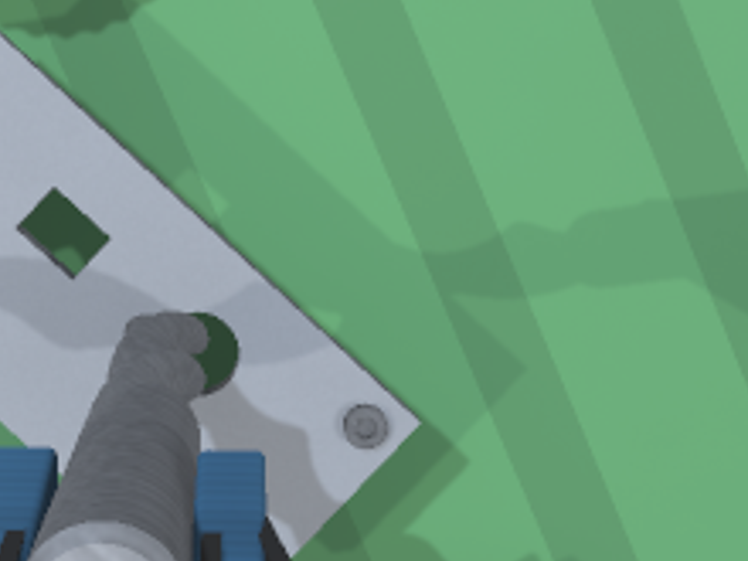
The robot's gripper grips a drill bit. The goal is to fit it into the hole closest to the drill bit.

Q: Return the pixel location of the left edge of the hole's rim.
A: (153,354)
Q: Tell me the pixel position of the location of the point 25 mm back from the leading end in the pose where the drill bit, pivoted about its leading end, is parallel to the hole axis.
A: (157,371)
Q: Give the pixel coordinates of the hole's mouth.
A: (196,354)
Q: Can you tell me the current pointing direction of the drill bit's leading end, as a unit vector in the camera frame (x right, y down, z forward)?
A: [-0.03, -0.11, 0.99]
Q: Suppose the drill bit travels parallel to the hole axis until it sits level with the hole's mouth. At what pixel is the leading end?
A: (166,335)
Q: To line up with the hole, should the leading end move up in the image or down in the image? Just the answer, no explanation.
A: Down
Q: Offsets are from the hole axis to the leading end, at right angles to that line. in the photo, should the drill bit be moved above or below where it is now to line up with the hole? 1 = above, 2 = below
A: 2
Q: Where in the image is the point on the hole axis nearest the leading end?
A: (196,354)
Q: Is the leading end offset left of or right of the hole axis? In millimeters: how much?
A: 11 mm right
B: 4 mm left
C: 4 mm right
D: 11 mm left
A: B
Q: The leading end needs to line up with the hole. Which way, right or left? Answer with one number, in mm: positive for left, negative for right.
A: -4
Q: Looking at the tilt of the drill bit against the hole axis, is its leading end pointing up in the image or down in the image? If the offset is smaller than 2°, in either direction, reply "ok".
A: ok
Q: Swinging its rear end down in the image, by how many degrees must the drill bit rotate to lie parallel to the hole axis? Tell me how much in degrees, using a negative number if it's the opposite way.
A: 1
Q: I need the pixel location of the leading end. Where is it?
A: (166,335)
